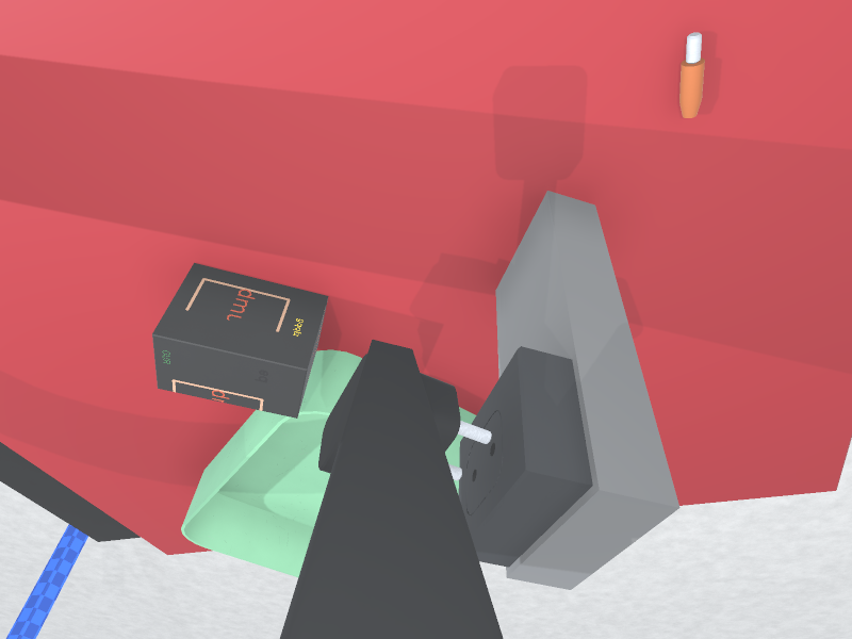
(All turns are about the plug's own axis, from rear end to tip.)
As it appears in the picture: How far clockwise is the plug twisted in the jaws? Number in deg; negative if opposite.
+4.4
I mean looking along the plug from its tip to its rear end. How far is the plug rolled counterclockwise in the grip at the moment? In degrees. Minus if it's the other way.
+4.4
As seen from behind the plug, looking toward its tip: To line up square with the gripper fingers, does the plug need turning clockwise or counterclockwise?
counterclockwise
